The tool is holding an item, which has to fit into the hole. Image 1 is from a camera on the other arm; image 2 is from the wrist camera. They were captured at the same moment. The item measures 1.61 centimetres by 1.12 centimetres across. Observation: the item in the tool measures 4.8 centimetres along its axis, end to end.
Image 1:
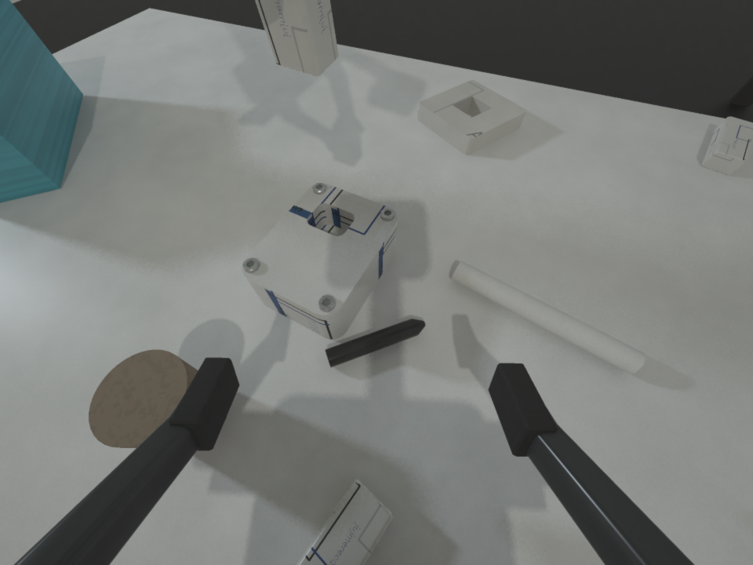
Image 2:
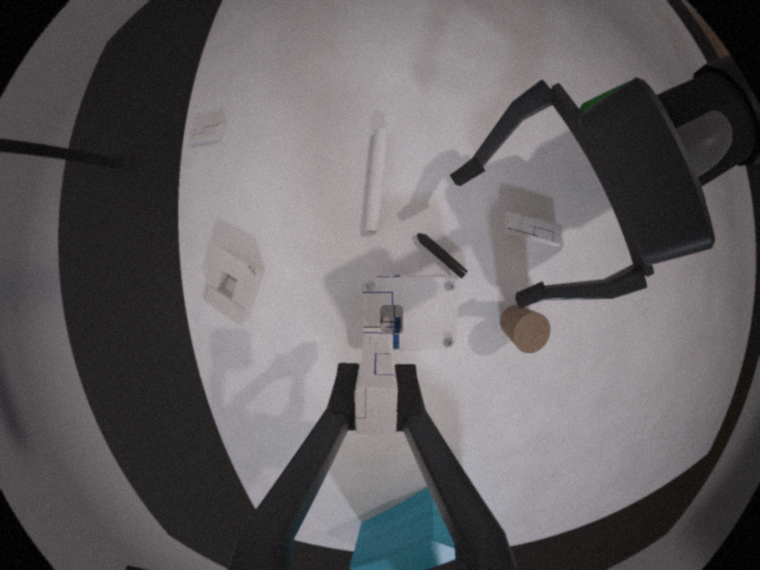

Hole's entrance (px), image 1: x=330, y=219
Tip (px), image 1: x=307, y=60
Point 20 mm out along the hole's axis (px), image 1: x=325, y=186
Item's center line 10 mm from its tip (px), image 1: x=297, y=19
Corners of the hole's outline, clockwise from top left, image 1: x=321, y=201, x=357, y=215, x=340, y=238, x=303, y=222
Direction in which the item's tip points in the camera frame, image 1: [0.08, 0.42, 0.90]
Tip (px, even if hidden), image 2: x=377, y=352
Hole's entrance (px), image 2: x=391, y=319
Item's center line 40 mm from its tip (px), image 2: x=376, y=400
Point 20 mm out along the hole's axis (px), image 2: x=388, y=327
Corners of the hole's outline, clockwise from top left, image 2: x=379, y=304, x=403, y=304, x=403, y=334, x=380, y=334
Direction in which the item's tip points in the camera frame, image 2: [0.00, -0.13, 0.99]
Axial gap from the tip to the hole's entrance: 67 mm
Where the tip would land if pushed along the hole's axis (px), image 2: x=391, y=317
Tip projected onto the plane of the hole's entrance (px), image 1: x=333, y=219

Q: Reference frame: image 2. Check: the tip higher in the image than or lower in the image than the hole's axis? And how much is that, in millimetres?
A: Higher, 2 mm

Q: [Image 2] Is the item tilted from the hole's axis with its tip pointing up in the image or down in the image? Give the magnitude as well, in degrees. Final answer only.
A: Down, 0.6°

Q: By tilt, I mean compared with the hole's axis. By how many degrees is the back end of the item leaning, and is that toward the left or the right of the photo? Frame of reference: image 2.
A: 7.8°, toward the right.

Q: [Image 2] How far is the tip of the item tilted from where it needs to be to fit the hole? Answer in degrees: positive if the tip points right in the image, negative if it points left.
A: -7.8°

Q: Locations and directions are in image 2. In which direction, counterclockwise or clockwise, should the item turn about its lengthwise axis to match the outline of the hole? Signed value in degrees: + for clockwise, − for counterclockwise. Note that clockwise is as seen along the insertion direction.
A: -2.2

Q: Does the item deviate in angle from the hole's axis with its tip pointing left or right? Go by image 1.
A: Right

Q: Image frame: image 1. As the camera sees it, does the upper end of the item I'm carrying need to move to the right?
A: Yes
